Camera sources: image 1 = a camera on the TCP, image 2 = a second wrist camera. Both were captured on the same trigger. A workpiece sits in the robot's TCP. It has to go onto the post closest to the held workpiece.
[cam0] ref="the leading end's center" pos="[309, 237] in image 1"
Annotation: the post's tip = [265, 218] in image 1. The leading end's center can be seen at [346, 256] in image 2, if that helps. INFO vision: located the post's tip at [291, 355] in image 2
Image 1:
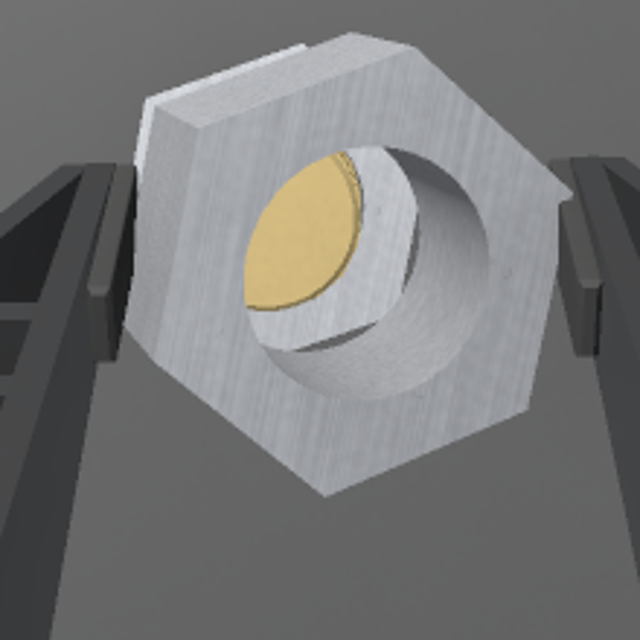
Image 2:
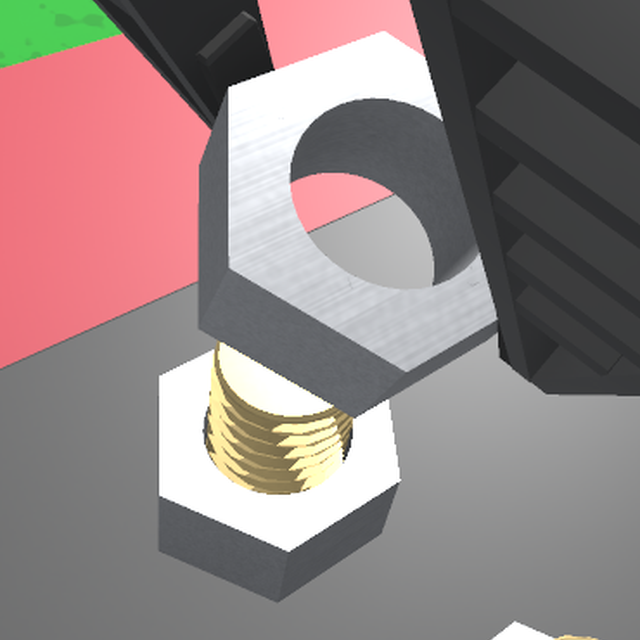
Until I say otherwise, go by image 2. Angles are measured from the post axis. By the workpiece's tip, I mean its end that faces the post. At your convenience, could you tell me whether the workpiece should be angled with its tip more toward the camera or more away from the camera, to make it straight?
Toward
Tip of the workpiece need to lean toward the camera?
Yes
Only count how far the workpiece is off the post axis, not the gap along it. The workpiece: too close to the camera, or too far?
Too close
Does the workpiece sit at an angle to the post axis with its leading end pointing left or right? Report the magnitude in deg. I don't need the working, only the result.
11° left
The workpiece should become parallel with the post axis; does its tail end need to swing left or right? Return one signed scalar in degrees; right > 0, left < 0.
-11
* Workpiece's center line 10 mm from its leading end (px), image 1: [352, 264]
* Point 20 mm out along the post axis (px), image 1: [253, 238]
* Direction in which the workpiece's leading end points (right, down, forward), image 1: [-0.29, -0.16, 0.95]
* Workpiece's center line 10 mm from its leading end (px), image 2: [380, 209]
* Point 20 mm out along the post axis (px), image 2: [314, 228]
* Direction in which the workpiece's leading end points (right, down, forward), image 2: [-0.41, 0.38, 0.83]
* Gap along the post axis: 19.6 mm
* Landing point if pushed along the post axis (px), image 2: [320, 378]
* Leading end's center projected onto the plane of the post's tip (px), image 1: [313, 218]
